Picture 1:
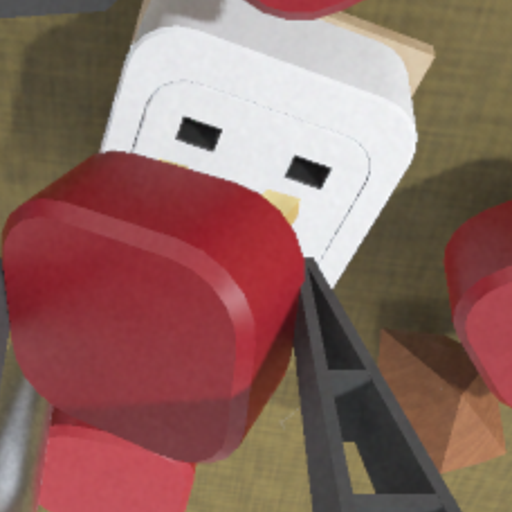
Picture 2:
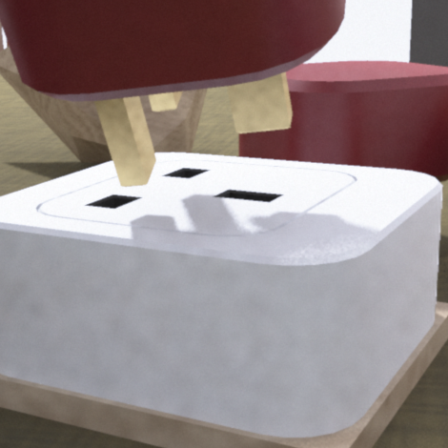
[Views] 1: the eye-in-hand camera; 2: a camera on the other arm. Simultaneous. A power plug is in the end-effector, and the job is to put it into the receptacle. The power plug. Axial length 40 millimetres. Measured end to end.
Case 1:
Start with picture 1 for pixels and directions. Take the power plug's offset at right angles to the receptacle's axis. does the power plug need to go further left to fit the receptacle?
no
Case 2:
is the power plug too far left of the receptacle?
yes
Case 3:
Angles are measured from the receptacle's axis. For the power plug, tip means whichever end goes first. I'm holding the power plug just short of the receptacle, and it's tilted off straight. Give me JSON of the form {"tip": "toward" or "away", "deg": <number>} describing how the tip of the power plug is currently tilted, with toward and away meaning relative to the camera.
{"tip": "away", "deg": 5}
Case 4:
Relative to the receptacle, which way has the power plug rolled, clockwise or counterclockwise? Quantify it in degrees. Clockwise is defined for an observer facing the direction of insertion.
Counterclockwise, 17°
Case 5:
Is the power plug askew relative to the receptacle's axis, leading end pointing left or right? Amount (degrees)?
Right, 21°
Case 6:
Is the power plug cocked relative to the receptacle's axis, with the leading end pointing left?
No
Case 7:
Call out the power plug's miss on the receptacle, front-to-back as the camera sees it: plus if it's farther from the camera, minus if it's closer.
+2 mm
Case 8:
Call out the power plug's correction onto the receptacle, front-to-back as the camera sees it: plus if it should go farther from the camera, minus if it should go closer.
-2 mm
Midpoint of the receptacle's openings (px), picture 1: [236, 192]
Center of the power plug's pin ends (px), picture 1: [224, 230]
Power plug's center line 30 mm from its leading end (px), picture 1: [144, 313]
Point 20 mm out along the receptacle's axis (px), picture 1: [226, 257]
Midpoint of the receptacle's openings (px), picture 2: [204, 191]
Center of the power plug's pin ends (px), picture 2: [215, 130]
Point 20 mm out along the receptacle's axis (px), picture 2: [201, 59]
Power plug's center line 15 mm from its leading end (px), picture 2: [194, 36]
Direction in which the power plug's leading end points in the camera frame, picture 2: [0.19, 0.78, 0.60]
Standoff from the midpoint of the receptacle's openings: 0.010 m
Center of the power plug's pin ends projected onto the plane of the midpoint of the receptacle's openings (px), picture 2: [217, 193]
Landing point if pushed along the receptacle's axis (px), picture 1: [228, 200]
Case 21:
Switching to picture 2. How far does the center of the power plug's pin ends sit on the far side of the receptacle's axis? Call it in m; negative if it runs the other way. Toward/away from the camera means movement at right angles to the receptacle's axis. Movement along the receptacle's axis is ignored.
-0.002
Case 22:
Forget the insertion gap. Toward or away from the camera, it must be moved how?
Away from the camera
